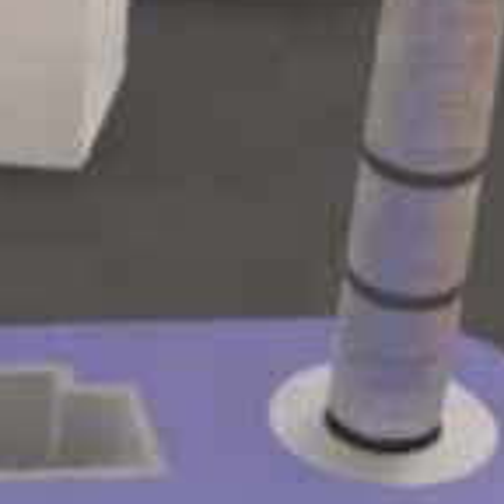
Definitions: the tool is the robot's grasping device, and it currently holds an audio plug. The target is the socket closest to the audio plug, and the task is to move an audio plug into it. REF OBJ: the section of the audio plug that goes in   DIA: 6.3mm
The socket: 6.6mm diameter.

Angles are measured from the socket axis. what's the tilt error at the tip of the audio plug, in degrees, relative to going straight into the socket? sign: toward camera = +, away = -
-2°
